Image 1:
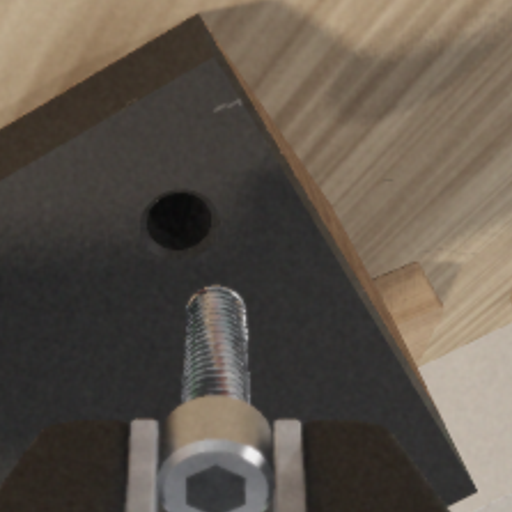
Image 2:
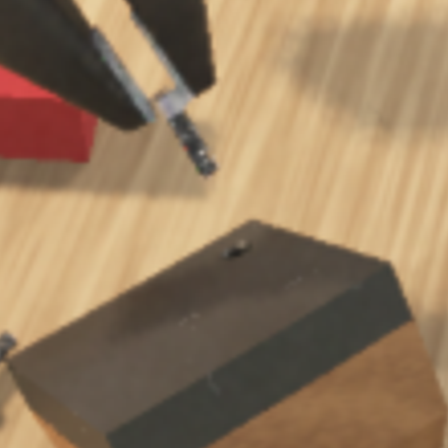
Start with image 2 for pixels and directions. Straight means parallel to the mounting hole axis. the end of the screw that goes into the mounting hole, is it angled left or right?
right
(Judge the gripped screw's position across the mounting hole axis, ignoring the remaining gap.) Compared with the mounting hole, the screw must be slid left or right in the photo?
Left
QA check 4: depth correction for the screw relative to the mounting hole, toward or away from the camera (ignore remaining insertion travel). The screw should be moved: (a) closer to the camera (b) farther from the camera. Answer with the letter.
a
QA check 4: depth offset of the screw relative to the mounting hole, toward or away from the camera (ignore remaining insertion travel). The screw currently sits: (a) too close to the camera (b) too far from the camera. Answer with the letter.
b
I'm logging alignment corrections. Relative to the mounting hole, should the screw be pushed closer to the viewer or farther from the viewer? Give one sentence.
It should be pushed closer to the viewer.
